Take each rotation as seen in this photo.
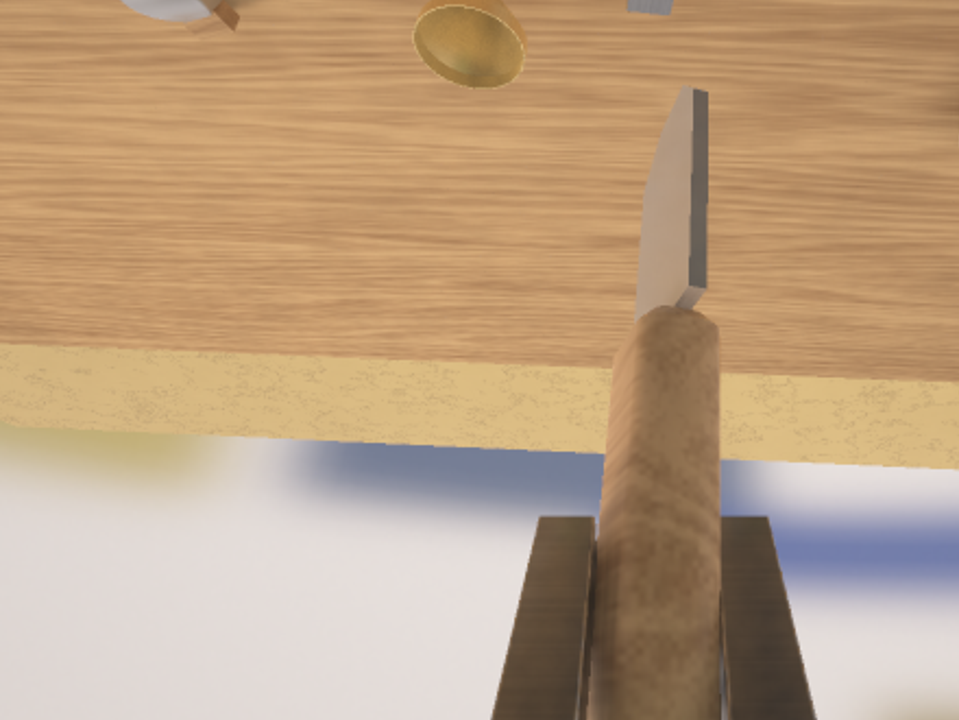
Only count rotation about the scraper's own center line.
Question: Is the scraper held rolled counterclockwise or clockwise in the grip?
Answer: Clockwise
